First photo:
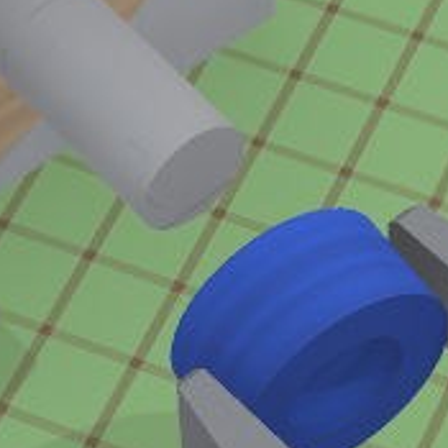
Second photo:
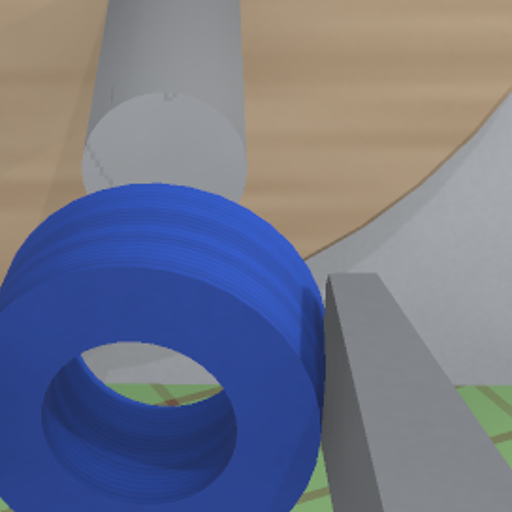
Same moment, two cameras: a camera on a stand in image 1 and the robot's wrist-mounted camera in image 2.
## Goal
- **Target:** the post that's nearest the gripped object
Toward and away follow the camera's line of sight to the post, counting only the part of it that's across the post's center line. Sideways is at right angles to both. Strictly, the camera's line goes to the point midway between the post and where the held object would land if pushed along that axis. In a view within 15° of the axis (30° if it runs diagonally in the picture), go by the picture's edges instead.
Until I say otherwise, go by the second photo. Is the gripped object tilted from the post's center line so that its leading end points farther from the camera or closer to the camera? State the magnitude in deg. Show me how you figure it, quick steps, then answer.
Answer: Leading end at (161, 331)
10 mm back along its center line: (143, 405)
If it were straight, that would be at (157, 405)
The difference has a component of 0.9 px farther from the camera
At about 11.85 px/mm, that's 0.9 / 11.85 = 0.1 mm
Its rear end leans asin(0.1 / 10) = 1° that way, so its leading end points closer to the camera
=> 1 degree closer
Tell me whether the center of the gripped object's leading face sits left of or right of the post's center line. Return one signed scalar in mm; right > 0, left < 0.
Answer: 0.5
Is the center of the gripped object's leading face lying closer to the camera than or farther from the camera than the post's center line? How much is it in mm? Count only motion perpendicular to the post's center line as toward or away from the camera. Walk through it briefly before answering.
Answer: The second photo: leading end at (161, 331), post at (164, 170)
The first photo: leading end at (273, 298), post at (194, 178)
Let g be the gap along the axis, d the offset away from the second photo's camera, and s the offset to the right in the second photo
s ≈ 0.5 mm
In the second photo it looks 12.0 mm out along the axis: 0.42 g + 0.91 d = 12.0
In the first photo it looks 14.0 mm out along the axis: 0.87 g + 0.43 d + 0.22 s = 14.0
Solving: g = 12.2 mm, d = 7.5 mm
=> 7.5 mm farther
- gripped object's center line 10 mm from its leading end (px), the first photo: (330, 368)
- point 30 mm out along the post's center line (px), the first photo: (391, 372)
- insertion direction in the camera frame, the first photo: [-0.64, -0.60, 0.49]
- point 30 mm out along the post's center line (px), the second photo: (151, 375)
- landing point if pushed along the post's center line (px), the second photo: (165, 254)
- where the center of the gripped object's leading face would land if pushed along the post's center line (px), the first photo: (197, 222)
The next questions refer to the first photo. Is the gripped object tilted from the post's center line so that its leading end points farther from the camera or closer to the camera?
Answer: farther
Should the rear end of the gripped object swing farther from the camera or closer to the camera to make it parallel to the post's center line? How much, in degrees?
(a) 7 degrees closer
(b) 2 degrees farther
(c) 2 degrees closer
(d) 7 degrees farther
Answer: b
